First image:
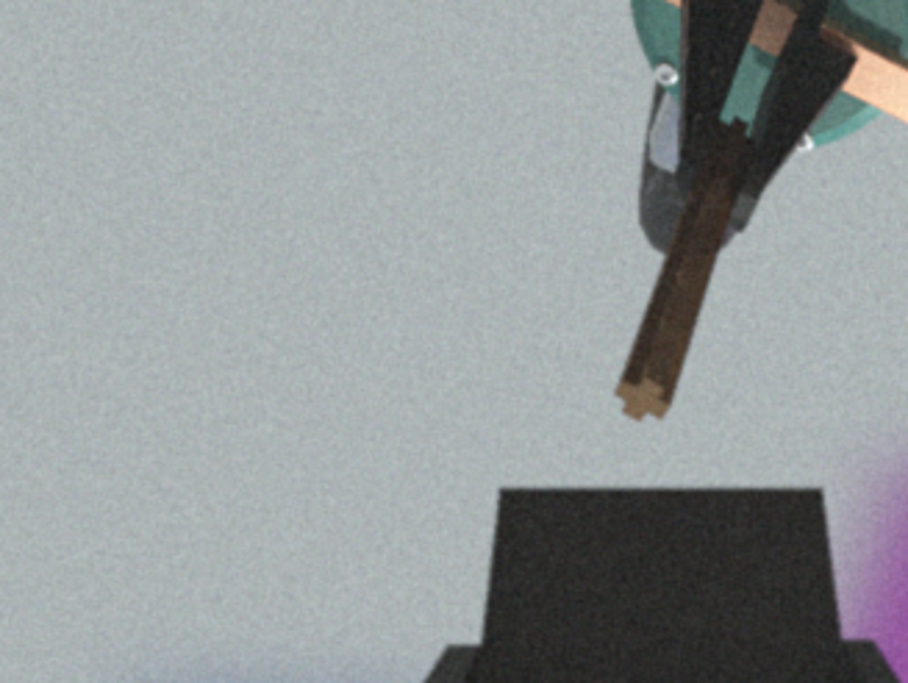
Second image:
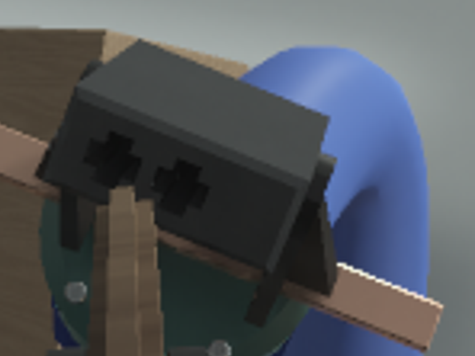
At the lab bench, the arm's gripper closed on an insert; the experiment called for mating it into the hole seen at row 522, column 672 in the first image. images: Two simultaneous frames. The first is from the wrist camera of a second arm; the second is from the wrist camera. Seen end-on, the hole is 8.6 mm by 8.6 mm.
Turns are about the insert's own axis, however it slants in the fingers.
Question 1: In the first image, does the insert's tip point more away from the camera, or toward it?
Toward
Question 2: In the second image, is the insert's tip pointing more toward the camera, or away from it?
Away
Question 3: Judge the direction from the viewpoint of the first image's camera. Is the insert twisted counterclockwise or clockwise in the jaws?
Clockwise
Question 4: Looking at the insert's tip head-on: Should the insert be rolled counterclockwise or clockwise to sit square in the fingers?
Counterclockwise
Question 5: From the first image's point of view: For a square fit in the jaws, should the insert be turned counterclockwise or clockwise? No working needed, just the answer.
Counterclockwise
